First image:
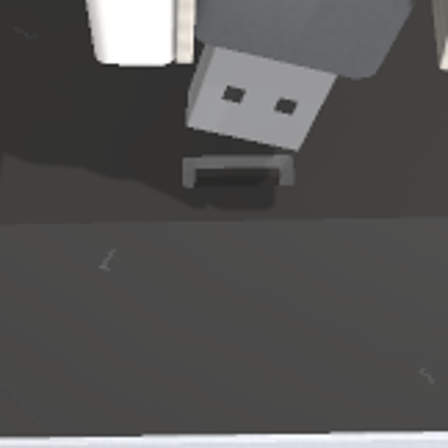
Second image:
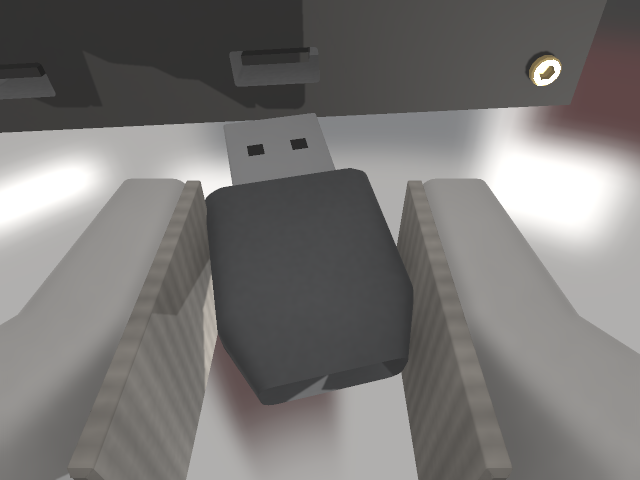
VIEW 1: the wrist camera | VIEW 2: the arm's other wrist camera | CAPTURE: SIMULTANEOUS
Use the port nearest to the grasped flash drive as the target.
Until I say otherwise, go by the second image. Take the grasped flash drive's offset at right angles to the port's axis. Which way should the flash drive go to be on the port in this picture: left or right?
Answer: left
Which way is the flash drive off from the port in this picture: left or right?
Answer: right
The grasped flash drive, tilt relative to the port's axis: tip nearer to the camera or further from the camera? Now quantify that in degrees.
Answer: nearer, 9°
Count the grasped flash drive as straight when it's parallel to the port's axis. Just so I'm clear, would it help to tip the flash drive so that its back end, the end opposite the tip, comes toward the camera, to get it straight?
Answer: Yes
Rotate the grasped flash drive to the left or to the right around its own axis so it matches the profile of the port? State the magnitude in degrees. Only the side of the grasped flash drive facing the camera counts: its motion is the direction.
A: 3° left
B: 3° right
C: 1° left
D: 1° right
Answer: A
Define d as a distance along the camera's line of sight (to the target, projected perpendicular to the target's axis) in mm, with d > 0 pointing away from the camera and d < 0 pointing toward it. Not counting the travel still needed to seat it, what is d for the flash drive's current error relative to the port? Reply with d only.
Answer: 4.6
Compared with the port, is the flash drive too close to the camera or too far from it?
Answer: Too far
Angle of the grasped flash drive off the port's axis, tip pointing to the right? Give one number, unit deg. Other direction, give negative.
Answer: -17
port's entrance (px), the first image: (238, 171)
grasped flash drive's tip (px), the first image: (243, 121)
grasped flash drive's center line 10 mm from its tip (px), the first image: (275, 47)
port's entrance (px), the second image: (275, 67)
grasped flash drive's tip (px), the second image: (271, 131)
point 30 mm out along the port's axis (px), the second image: (245, 188)
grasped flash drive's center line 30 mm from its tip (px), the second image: (324, 341)
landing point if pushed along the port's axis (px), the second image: (277, 100)
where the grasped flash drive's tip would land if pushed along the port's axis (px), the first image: (237, 201)
